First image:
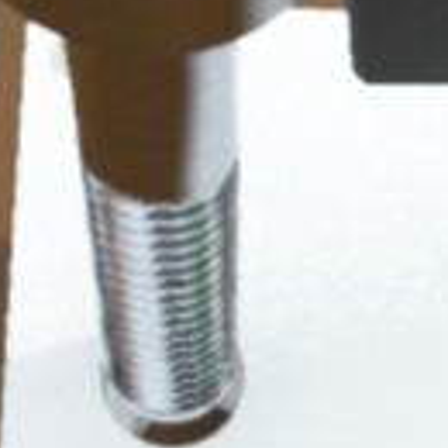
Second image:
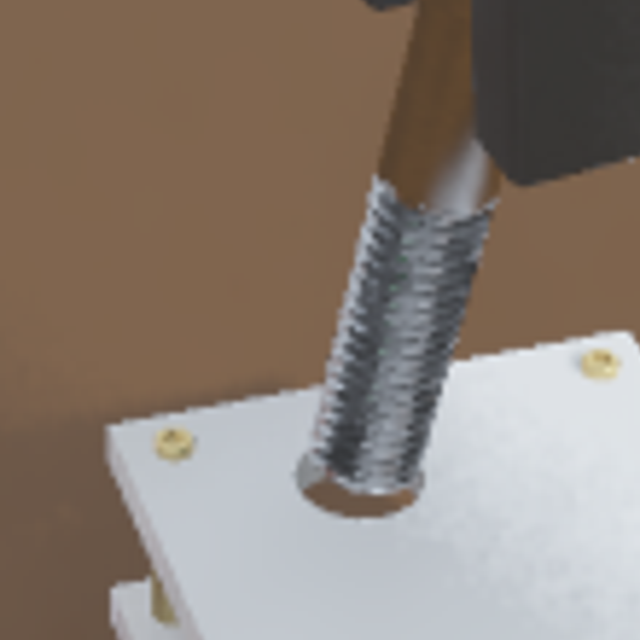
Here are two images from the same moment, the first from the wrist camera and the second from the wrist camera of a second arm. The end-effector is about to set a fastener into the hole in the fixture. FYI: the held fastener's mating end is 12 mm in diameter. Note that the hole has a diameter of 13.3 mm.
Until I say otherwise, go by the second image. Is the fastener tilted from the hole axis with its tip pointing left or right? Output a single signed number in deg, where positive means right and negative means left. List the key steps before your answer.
Tip at (363, 458)
30 mm back along its center line: (427, 220)
If it were straight, that would be at (377, 214)
The difference has a component of 50.0 px right
At about 10.56 px/mm, that's 50.0 / 10.56 = 4.7 mm
Its top leans asin(4.7 / 30) = 9° that way, so its tip points left
=> -9
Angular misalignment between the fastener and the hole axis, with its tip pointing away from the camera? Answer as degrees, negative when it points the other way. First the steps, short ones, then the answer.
If it were straight, the fastener would be seen about 51° from end-on
It's seen about 51° from end-on
Its top leans 51 - 51 = 0°
=> 0
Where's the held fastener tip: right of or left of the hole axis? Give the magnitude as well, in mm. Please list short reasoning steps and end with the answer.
Tip at (363, 458), hole at (360, 476)
Gap along the axis ≈ 2.5 mm
Pushed straight in, it lands at (362, 476)
Its miss has a component of 2.8 px right
Scale that way ≈ 9.81 px/mm
Offset = 2.8 / 9.81 = 0.3 mm
=> right, 0.3 mm
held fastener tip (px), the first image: (170, 365)
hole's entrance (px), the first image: (172, 377)
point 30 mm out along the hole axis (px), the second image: (373, 235)
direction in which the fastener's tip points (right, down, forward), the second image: [-0.16, 0.74, 0.66]
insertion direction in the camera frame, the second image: [0.00, 0.76, 0.65]
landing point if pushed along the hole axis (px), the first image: (173, 374)
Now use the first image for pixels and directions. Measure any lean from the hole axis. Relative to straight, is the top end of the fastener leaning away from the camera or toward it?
It leans 7 degrees away from the camera.
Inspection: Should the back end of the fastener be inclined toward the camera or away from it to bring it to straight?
The back end should be inclined 7° toward the camera.
